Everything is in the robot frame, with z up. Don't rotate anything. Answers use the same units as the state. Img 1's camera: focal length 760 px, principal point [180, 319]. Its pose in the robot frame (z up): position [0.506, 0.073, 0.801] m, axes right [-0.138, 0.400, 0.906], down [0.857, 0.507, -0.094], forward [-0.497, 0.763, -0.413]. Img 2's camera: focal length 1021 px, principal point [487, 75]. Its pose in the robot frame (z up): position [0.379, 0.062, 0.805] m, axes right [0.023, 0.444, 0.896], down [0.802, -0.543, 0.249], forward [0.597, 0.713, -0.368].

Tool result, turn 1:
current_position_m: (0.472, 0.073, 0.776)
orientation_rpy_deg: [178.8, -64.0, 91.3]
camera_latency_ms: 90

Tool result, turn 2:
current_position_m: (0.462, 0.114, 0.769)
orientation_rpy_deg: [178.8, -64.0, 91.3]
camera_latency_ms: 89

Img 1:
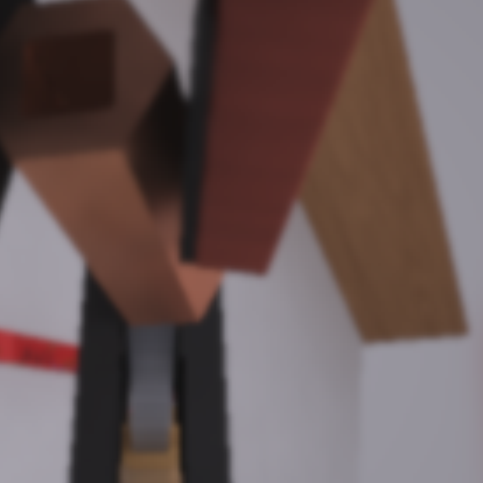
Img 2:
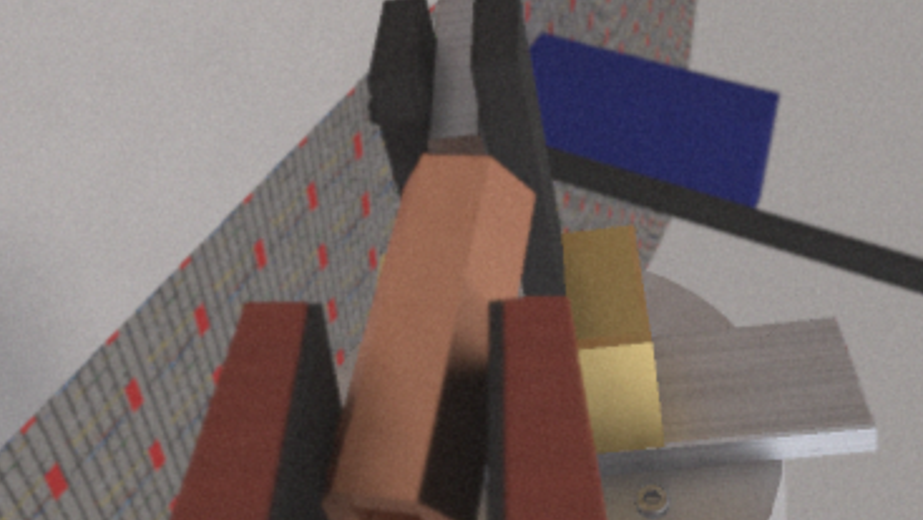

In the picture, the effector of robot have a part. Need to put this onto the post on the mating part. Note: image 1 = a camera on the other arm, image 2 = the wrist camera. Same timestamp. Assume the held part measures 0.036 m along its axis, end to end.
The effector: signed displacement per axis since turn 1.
(-0.010, 0.041, -0.007)
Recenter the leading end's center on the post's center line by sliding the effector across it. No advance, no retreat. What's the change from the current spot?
(0.000, -0.001, -0.001)
